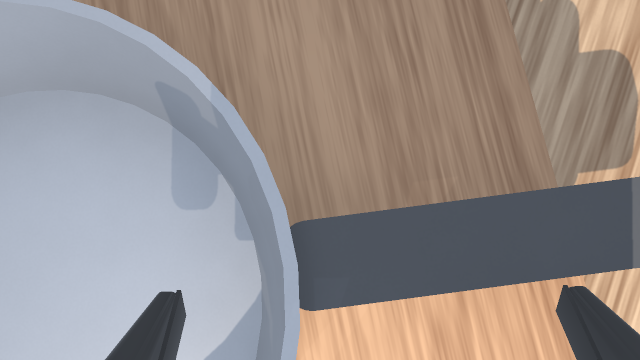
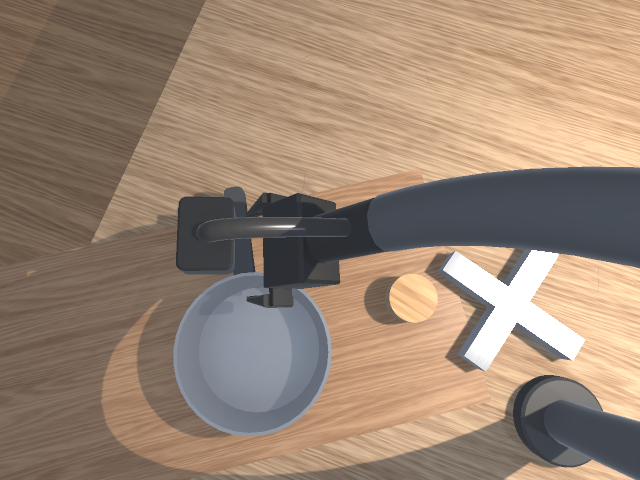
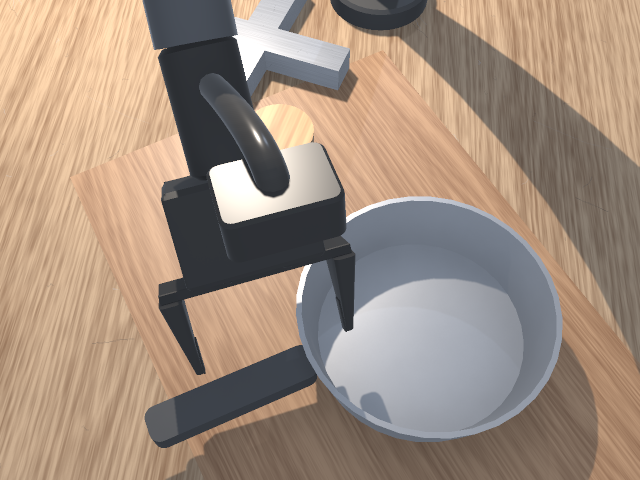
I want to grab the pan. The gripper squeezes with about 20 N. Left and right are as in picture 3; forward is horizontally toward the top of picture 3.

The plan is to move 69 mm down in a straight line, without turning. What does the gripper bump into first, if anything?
The pan
